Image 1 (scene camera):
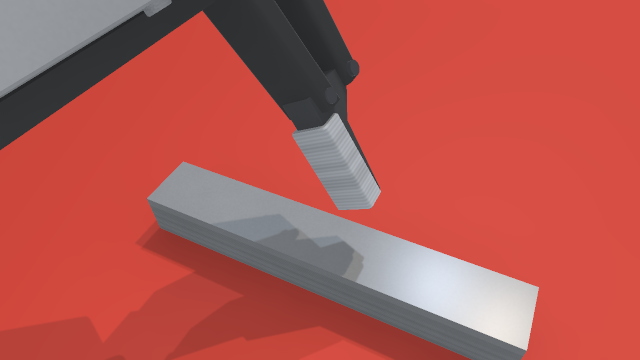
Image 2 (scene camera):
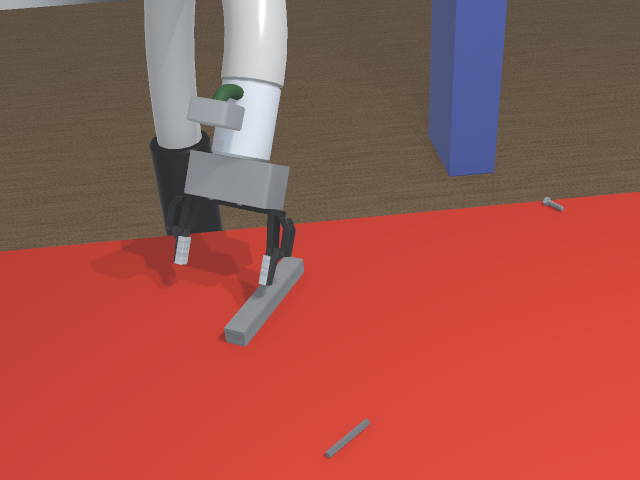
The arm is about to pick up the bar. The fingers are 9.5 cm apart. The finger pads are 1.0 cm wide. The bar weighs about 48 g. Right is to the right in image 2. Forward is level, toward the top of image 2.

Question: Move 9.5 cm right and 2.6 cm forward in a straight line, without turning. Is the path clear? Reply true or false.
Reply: true
